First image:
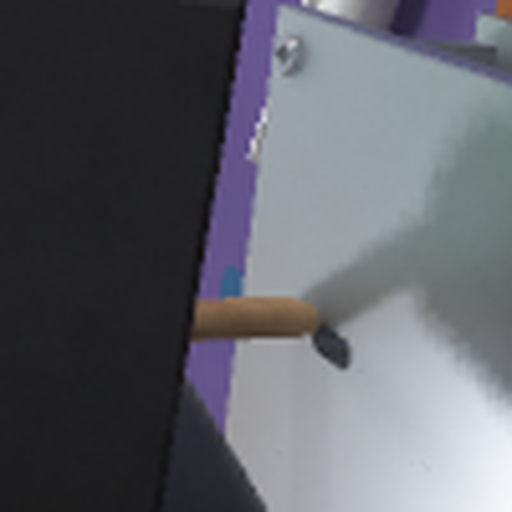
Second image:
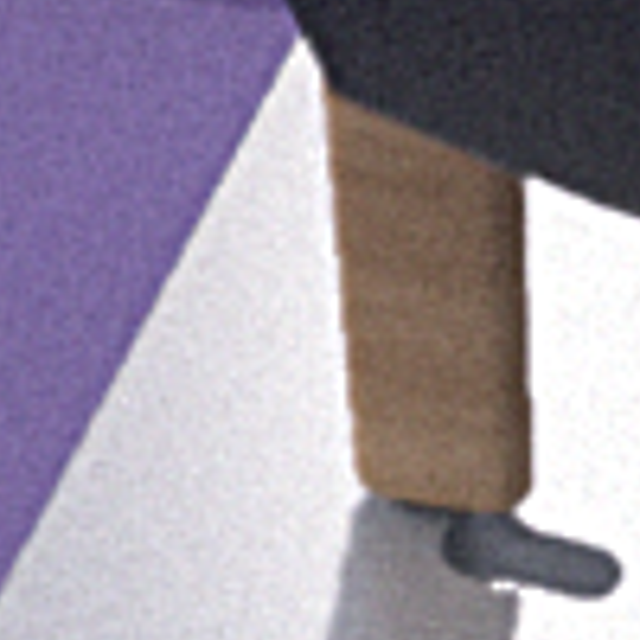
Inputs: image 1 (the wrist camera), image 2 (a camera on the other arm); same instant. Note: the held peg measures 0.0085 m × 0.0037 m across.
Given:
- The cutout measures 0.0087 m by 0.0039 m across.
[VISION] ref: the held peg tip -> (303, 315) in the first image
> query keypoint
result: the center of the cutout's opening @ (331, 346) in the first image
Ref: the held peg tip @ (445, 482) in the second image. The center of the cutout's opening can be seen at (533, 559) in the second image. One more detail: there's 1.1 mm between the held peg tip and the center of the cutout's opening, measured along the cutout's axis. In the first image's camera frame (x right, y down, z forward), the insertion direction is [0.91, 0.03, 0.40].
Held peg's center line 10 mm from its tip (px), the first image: (231, 318)
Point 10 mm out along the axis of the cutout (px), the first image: (258, 350)
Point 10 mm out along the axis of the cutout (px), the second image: (530, 406)
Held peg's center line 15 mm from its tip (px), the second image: (431, 240)
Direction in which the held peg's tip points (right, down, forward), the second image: [0.01, 0.51, 0.86]
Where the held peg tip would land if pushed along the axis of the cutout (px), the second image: (446, 499)
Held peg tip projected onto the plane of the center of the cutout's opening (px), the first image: (311, 315)

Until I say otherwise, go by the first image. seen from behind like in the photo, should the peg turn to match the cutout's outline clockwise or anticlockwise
clockwise

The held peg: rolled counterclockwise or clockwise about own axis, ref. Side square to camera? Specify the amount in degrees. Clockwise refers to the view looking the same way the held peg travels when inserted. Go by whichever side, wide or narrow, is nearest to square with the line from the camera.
Unclear from this view: probably between 40.0° clockwise and 8.0° clockwise. A closer look or another angle would help.

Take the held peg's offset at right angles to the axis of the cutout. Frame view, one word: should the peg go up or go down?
down

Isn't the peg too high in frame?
Yes

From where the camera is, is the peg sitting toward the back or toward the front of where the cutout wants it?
back

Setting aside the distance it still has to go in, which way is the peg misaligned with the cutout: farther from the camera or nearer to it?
Farther

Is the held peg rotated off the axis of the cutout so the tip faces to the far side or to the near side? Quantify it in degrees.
Near side, 0.5°

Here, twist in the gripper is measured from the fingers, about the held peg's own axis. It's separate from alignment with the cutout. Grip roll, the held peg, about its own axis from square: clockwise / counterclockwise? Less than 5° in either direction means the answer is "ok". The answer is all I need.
Counterclockwise

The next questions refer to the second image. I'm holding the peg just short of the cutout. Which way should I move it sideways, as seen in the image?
Right.
